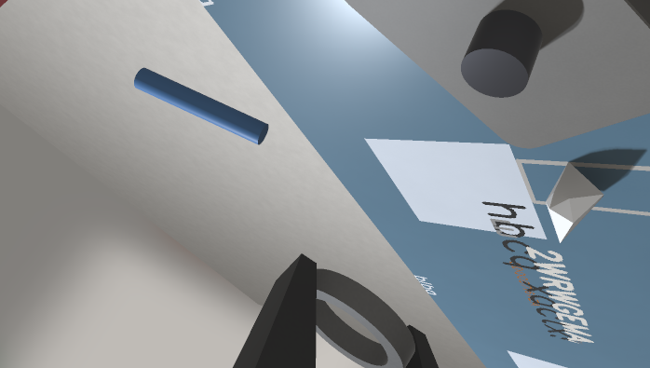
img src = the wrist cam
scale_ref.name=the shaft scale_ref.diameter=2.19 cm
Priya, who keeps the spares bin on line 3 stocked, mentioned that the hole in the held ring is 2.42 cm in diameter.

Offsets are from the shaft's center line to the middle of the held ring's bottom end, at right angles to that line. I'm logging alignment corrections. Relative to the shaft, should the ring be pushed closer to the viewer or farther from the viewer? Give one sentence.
It should be pushed farther from the viewer.

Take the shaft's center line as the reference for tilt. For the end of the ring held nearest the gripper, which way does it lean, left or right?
left

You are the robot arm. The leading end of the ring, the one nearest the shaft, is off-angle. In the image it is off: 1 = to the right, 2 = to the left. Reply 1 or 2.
1

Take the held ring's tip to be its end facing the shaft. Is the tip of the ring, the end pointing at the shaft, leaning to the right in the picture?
Yes

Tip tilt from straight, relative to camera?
8° away from the camera.

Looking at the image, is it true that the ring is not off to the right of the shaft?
Yes
